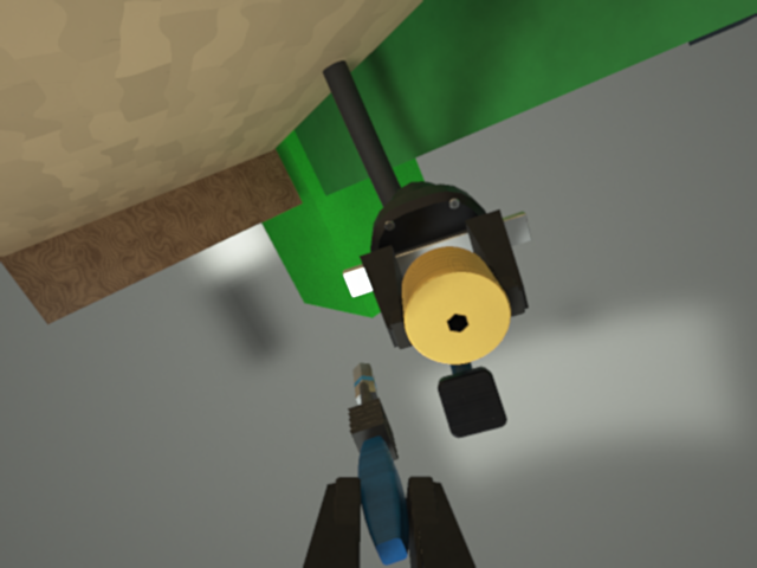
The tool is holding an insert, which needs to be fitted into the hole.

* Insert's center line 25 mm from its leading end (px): [370, 417]
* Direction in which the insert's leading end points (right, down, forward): [-0.12, -0.33, 0.94]
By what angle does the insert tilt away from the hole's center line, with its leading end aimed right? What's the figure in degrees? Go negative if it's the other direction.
-8
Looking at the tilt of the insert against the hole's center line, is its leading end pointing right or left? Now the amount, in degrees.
8 degrees left
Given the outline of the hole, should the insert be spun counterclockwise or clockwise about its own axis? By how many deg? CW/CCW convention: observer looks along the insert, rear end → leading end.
2 degrees counterclockwise
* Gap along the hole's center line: 10 mm
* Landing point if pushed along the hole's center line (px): [364, 353]
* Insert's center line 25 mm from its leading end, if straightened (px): [357, 421]
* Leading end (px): [362, 368]
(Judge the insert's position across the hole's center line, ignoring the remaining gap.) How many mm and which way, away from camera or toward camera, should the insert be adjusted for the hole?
8 mm toward the camera.
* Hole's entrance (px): [457, 323]
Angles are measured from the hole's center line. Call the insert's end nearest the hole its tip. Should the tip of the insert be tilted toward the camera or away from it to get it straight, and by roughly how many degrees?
Toward the camera, 2°
